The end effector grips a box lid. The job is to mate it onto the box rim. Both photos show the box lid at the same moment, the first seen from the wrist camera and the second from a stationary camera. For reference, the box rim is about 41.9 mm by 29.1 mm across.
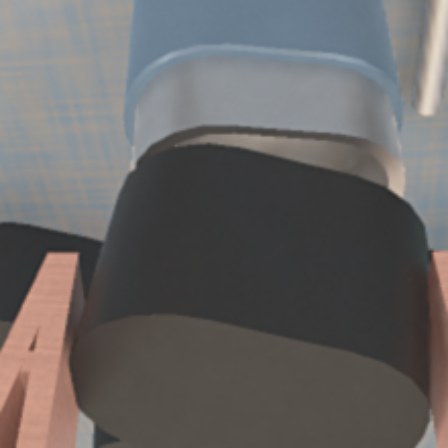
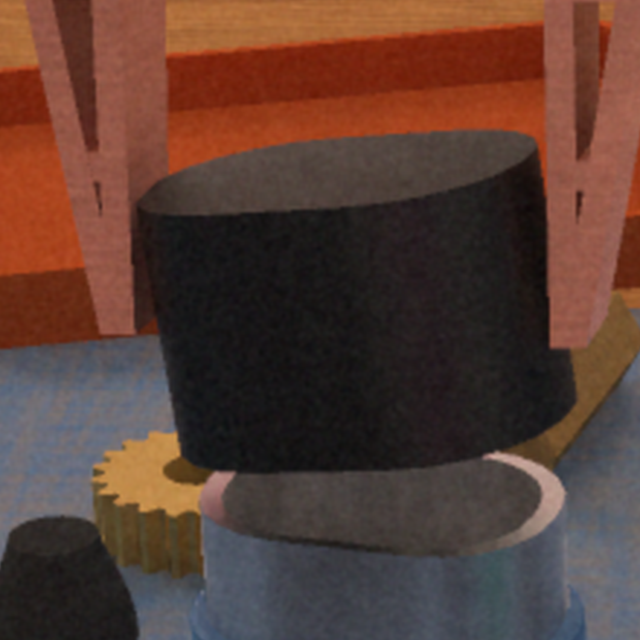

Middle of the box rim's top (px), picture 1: [268, 193]
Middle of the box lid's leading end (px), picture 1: [270, 239]
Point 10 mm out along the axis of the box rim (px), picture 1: [271, 246]
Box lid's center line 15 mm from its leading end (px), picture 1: [259, 318]
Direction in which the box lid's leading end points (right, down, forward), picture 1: [0.13, -0.55, 0.83]
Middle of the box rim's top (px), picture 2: [381, 494]
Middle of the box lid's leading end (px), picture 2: [377, 425]
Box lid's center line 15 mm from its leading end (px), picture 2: [356, 299]
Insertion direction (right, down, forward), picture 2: [0.04, 0.94, 0.35]
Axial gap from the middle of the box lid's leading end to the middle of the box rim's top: 0.9 cm
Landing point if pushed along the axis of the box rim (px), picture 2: [381, 494]
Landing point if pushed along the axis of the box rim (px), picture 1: [267, 193]

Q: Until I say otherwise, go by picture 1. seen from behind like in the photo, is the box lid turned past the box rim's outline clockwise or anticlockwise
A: clockwise

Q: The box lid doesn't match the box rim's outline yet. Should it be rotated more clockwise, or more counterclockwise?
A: It should be rotated more counterclockwise.

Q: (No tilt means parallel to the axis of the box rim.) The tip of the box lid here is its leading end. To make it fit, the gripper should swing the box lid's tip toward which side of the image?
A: Left

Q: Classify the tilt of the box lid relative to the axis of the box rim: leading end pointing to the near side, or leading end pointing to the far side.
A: Far side

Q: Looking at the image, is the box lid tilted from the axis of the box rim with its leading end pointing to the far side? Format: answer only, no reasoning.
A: Yes

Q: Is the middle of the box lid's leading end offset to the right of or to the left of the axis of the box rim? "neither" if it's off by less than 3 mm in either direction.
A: neither

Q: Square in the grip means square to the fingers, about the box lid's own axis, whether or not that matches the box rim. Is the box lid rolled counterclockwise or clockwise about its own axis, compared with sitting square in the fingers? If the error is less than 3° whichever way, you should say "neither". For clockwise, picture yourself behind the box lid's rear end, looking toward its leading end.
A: Clockwise
